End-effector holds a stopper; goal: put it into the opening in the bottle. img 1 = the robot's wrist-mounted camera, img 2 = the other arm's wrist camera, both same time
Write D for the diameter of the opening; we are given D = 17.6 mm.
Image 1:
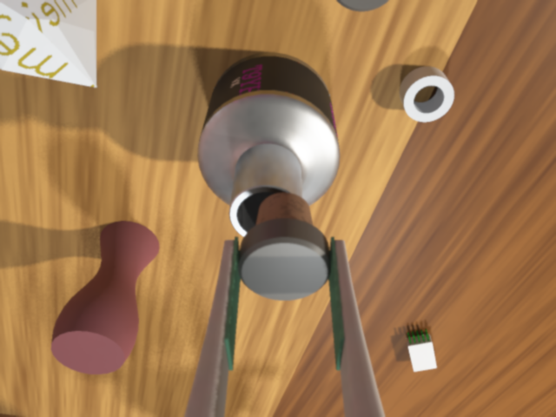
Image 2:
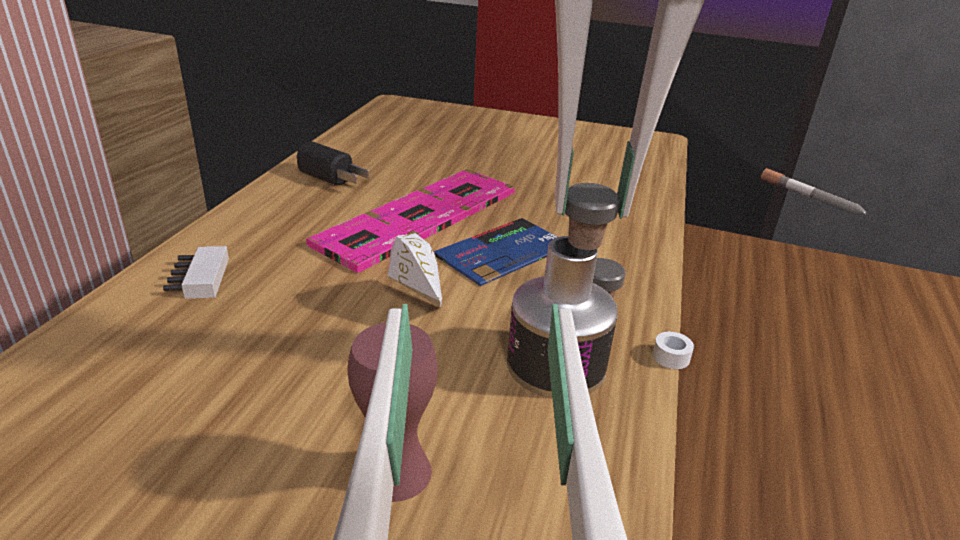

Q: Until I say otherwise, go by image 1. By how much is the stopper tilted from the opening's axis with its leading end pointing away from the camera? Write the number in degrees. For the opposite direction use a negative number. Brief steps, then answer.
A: If it were straight, the stopper would be seen about 38° from end-on
It's seen about 41° from end-on
Its rear end leans 41 - 38 = 3° farther from the camera, so its leading end points closer to the camera
Answer: -3
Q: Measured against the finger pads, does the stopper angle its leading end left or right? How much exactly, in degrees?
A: 0°
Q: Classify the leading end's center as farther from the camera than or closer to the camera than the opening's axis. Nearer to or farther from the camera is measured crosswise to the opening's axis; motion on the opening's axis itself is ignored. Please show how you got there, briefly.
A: Image 1: leading end at (284, 212), opening at (266, 216)
Image 2: leading end at (584, 240), opening at (572, 247)
Let g be the gap along the axis, d the offset away from image 1's camera, and s the offset to the right in image 1
s ≈ 5.3 mm
In image 1 it looks -1.3 mm out along the axis: 0.62 g + 0.78 d - 0.02 s = -1.3
In image 2 it looks 3.5 mm out along the axis: 0.88 g - 0.48 d + 0.07 s = 3.5
Solving: g = 1.9 mm, d = -3.0 mm
Answer: closer
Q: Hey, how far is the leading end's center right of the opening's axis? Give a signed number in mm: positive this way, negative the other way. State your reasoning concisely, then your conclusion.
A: Leading end at (284, 212), opening at (266, 216)
Gap along the axis ≈ 2.0 mm
Pushed straight in, it lands at (284, 208)
Its miss has a component of 18.2 px right
Scale that way ≈ 3.42 px/mm
Offset = 18.2 / 3.42 = 5.3 mm
Answer: 5.3
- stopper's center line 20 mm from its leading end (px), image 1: (284, 264)
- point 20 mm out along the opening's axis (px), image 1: (263, 263)
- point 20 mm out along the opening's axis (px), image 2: (578, 206)
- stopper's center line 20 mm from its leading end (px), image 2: (591, 201)
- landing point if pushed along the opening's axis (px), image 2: (584, 244)
